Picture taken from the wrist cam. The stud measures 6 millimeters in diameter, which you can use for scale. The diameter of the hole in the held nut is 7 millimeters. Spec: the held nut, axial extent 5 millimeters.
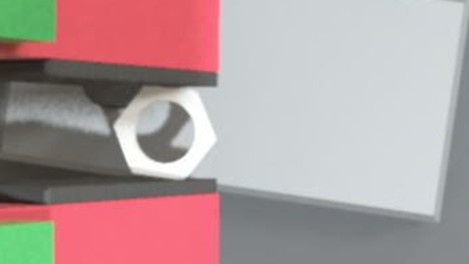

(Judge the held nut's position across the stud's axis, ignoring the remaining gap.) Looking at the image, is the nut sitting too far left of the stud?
No

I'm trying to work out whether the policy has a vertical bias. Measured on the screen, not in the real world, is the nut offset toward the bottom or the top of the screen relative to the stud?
Bottom
